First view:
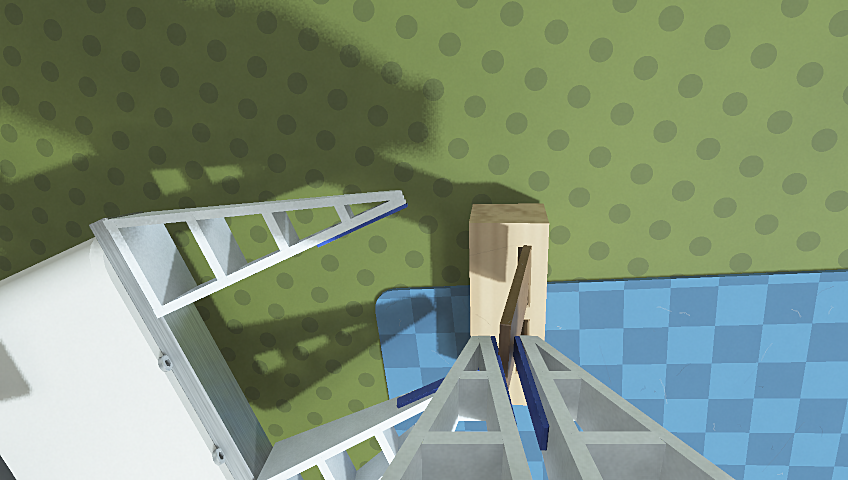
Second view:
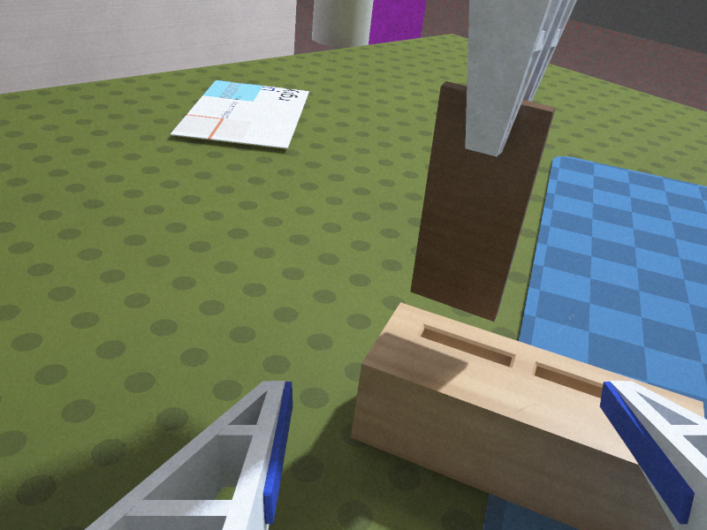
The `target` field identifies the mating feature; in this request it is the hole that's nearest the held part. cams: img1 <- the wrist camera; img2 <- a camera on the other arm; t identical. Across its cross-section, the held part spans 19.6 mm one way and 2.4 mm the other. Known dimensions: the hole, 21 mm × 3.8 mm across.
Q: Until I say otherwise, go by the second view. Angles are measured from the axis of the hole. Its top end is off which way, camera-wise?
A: Toward the camera.
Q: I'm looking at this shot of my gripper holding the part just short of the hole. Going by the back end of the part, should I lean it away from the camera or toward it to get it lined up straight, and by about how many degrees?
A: Away from the camera, 8°
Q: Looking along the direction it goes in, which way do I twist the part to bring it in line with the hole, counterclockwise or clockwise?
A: Twist it 2° counterclockwise.
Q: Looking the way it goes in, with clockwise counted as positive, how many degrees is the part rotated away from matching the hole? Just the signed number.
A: +2
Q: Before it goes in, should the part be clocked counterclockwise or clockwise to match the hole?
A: counterclockwise
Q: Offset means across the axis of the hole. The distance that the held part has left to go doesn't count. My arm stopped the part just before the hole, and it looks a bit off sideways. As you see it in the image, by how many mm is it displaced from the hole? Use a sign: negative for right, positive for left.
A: +5.1 mm
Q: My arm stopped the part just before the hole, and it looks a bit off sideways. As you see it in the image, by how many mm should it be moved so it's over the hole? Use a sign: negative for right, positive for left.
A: -5.1 mm
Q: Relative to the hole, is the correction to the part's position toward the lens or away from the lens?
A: Toward the lens
